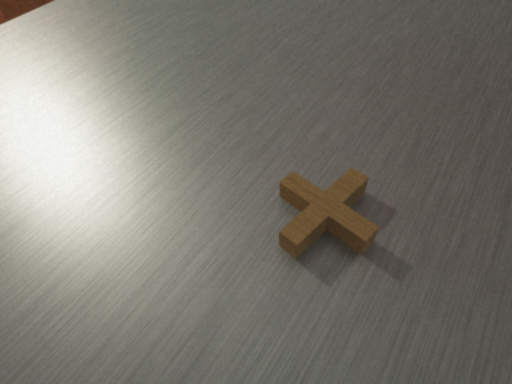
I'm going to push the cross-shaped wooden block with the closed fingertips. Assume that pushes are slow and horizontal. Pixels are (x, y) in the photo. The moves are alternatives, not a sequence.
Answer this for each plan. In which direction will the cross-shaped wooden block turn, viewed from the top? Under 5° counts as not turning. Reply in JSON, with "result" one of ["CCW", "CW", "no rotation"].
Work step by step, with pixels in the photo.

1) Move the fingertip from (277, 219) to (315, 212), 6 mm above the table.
Center of mass: (325, 210)
Looking along the push, its line passes 1 mm left of the center of mass.
That leaves almost no lever to turn it.
Answer: {"result": "no rotation"}

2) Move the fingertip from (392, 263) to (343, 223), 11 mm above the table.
Center of mass: (325, 210)
Looking along the push, its line passes 1 mm left of the center of mass.
That leaves almost no lever to turn it.
Answer: {"result": "no rotation"}
